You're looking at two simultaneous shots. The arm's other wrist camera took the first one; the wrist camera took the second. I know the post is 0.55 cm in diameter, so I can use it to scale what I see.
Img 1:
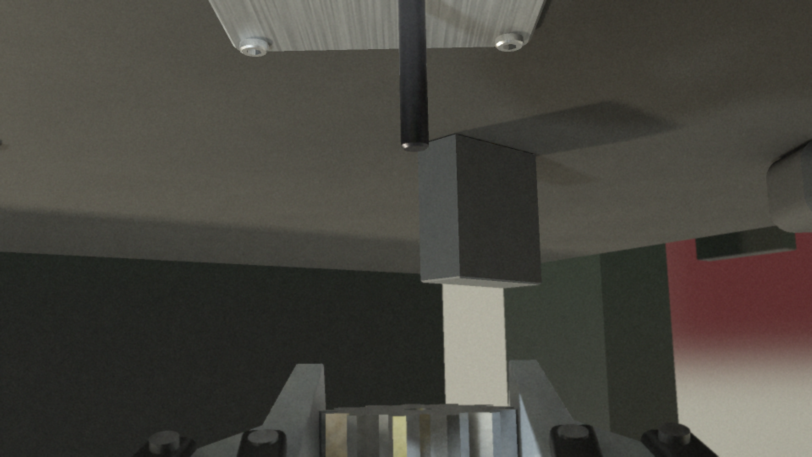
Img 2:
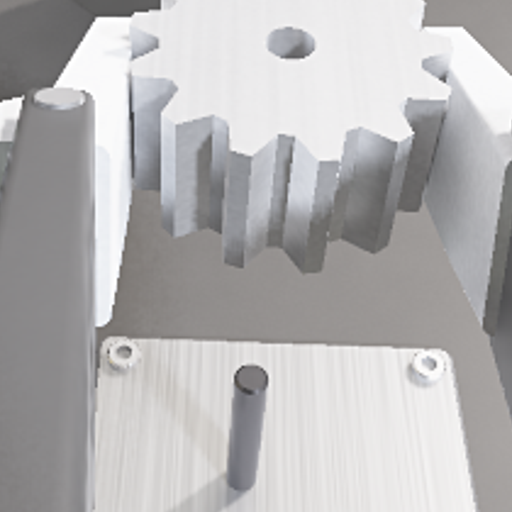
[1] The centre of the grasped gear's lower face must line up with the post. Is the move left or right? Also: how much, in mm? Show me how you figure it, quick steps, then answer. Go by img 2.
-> Leading end at (278, 155), post at (251, 377)
Gap along the axis ≈ 49.8 mm
Pushed straight on, it lands at (254, 377)
Its miss has a component of 3.3 px right
Scale that way ≈ 6.38 px/mm
Offset = 3.3 / 6.38 = 0.5 mm
Answer: 0.5 mm left
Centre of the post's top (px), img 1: (414, 149)
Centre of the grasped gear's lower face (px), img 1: (417, 409)
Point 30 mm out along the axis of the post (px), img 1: (418, 302)
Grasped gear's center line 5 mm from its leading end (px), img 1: (418, 436)
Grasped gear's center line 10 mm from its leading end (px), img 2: (284, 95)
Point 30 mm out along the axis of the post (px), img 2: (264, 256)
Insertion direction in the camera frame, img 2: [-0.04, 0.74, 0.67]
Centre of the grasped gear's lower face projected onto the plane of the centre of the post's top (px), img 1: (412, 149)
